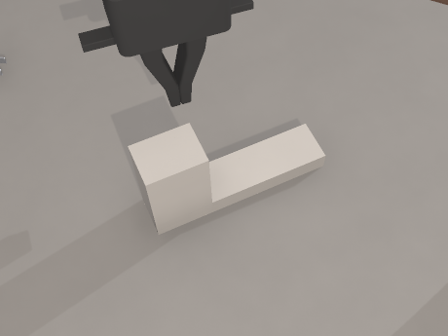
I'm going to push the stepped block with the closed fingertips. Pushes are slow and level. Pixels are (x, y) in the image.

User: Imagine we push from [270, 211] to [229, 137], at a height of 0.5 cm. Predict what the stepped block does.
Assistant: It slides, and turns counterclockwise by about 50° (seen from above).
